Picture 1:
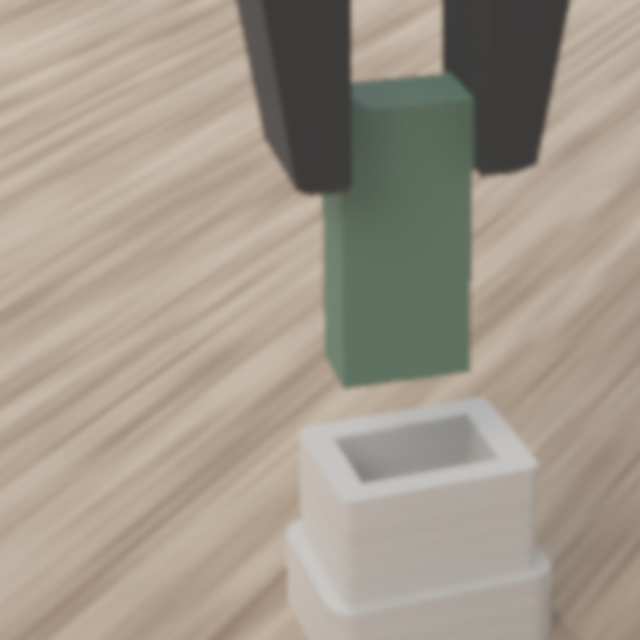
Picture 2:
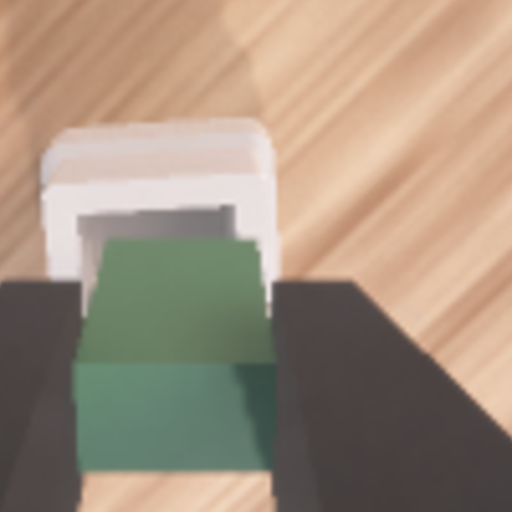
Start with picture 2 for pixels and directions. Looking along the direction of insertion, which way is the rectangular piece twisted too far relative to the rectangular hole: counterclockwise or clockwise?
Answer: clockwise
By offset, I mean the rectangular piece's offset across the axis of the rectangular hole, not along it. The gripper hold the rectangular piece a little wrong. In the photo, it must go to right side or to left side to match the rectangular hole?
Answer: Left side
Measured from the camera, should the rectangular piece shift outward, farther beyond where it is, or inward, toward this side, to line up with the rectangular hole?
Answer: Outward
